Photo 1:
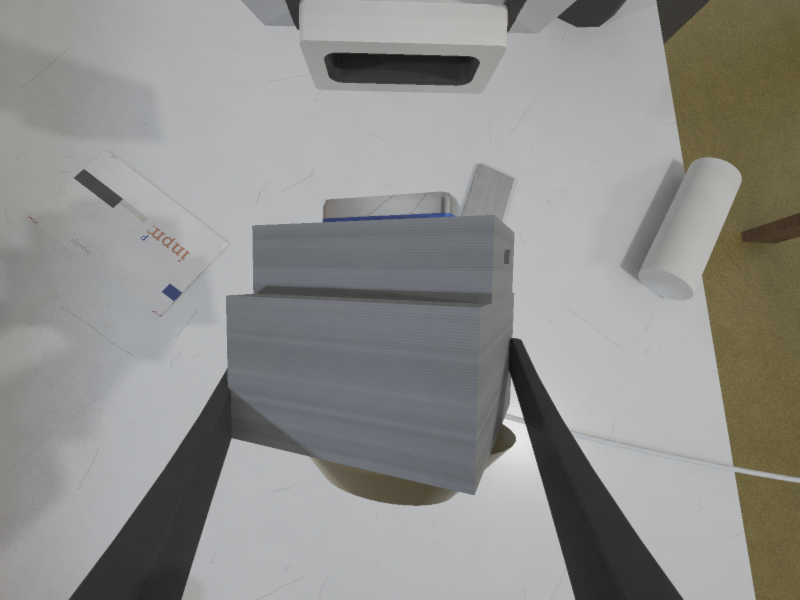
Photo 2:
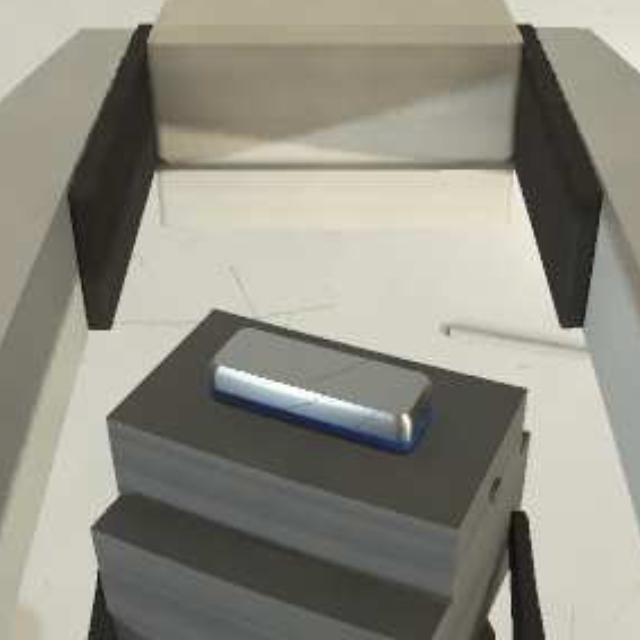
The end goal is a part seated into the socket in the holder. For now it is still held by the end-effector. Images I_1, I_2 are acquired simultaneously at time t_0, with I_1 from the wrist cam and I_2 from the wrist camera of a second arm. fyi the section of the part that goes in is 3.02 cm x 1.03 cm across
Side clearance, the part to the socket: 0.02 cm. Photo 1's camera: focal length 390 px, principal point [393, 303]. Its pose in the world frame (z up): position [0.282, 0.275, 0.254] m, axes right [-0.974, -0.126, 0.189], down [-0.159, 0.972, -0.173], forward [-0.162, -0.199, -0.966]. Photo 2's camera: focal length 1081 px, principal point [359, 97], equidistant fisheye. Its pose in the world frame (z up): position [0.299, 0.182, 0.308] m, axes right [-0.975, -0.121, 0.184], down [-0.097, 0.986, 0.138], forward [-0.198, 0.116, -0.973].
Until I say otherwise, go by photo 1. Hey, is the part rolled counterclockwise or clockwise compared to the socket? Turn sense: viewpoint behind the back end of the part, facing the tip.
counterclockwise
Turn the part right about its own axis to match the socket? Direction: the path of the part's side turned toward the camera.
yes
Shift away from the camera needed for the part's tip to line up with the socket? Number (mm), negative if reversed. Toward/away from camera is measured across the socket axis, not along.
0
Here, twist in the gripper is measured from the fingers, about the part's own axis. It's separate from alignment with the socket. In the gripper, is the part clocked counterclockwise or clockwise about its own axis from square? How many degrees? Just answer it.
counterclockwise, 25°
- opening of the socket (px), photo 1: [401, 70]
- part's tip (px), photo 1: [389, 199]
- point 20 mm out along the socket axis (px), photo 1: [400, 164]
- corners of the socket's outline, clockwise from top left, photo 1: [327, 54], [477, 58], [466, 84], [334, 80]
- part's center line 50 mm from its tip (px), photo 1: [387, 417]
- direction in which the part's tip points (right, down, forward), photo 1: [0.01, -1.00, -0.08]
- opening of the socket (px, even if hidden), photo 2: [335, 187]
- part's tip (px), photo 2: [319, 369]
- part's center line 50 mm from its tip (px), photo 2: [323, 608]
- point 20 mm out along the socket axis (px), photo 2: [335, 321]
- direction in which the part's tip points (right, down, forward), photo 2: [0.01, -0.92, -0.39]
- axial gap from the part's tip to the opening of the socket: 28 mm
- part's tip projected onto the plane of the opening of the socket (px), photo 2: [316, 188]
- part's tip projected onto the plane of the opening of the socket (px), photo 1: [391, 69]
